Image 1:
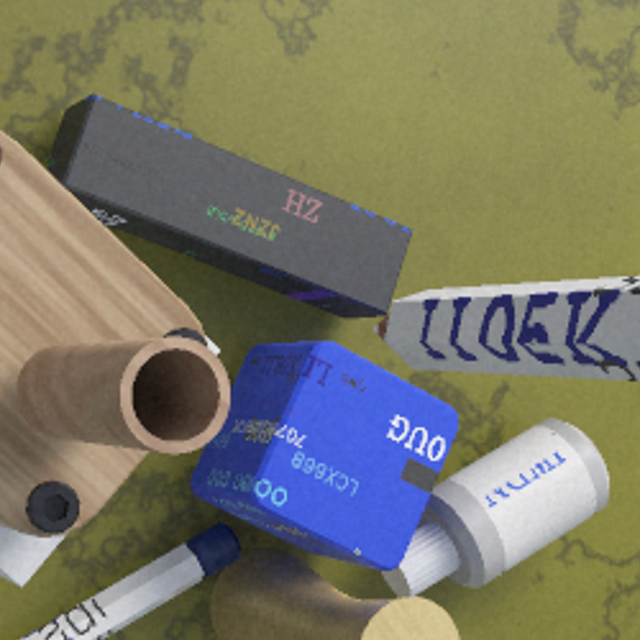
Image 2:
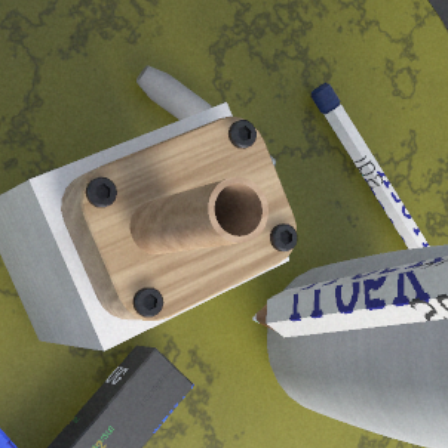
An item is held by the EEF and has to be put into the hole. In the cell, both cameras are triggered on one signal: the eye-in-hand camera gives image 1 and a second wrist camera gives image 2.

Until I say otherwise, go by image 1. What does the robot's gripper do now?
Tilt the item's tail end 5° away from the camera, pivoting on its leading end. Shift the item 6.5 mm down in the image and 19.1 mm toward the camera. Then slide it straight in.
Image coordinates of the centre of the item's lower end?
x=377, y=329
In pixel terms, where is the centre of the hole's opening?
x=176, y=395
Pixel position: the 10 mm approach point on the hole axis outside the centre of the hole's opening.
x=209, y=396
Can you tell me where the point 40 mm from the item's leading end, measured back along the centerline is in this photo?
x=561, y=328
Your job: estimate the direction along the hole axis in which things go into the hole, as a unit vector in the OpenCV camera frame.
[-0.38, 0.03, 0.93]
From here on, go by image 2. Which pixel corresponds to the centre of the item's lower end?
x=254, y=318
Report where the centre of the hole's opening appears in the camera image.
x=238, y=209
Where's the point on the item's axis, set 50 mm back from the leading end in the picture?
x=430, y=289
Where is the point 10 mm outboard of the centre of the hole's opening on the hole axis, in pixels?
x=262, y=204
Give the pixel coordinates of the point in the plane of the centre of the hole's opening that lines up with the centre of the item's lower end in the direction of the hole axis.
x=232, y=317
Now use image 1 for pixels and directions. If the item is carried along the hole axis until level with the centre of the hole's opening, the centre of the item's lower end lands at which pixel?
x=338, y=331
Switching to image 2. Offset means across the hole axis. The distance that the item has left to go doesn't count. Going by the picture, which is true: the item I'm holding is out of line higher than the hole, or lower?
lower
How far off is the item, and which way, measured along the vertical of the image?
19.8 mm toward the bottom
